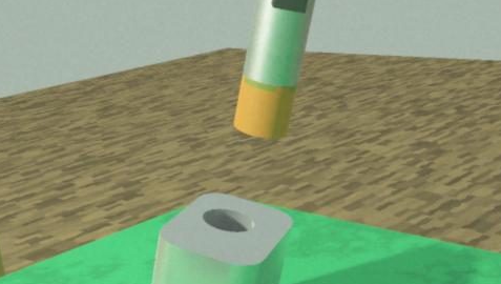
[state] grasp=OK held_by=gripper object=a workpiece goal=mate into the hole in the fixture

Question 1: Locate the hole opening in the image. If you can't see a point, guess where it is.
(228,220)
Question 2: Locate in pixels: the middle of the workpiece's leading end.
(260,129)
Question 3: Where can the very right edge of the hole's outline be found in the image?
(254,225)
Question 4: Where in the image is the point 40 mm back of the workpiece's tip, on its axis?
(280,25)
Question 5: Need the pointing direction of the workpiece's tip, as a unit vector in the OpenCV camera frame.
[-0.18, 0.89, 0.42]
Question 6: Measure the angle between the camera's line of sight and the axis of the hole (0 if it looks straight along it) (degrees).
66°
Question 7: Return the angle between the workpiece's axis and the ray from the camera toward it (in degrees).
72°
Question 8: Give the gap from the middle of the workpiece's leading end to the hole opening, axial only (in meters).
0.0463 m
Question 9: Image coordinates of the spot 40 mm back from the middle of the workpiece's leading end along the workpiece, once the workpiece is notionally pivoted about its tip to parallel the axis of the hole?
(280,25)
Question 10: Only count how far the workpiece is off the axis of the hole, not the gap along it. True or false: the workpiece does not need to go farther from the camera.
False
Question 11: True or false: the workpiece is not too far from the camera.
True
